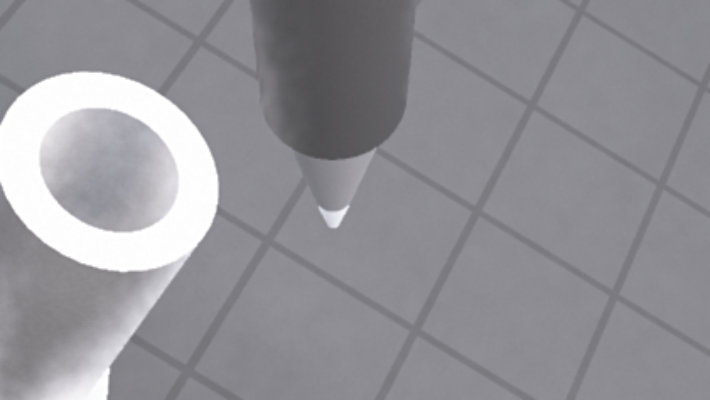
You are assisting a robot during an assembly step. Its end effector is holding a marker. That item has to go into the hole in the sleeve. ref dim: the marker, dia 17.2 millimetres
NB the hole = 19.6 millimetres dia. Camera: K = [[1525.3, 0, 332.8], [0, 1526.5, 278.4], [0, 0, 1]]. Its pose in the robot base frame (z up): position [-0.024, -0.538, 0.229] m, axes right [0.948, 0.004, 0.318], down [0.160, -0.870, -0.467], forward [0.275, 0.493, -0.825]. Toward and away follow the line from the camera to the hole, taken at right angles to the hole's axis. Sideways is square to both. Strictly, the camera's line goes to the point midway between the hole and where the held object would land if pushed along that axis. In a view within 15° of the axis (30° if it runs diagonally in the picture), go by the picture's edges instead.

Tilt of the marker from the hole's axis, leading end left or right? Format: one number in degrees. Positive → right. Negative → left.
17

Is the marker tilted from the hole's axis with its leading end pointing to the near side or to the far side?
far side

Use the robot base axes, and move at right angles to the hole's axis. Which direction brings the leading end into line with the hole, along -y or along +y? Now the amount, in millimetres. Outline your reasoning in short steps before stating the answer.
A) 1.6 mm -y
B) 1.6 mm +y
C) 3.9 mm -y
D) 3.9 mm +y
Move right ≈ -29.0 mm, along [0.89, -0.46, -0.09]
Move to the far side ≈ -13.2 mm, along [0.45, 0.89, -0.04]
y: -29.0 × -0.46 + -13.2 × 0.89 = 1.6 mm
Final answer: B

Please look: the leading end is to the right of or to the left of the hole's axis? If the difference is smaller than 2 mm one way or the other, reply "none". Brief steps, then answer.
Leading end at [333, 222], hole at [110, 168]
Gap along the axis ≈ 2.1 mm
Pushed straight in, it lands at [327, 229]
Its miss has a component of 211.7 px right
Scale that way ≈ 7.29 px/mm
Offset = 211.7 / 7.29 = 29.0 mm
Final answer: right

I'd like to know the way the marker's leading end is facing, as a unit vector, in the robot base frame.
[0.31, 0.16, -0.94]

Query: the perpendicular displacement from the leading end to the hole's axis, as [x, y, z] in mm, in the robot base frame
[-31.7, 1.5, 3.1]
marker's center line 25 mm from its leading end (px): [333, 145]
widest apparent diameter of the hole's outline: 148 px
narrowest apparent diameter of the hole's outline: 118 px
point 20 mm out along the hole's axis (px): [157, 87]
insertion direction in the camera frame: [-0.41, 0.45, 0.79]
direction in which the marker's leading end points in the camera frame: [0.00, 0.35, 0.94]
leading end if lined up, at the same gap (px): [114, 161]
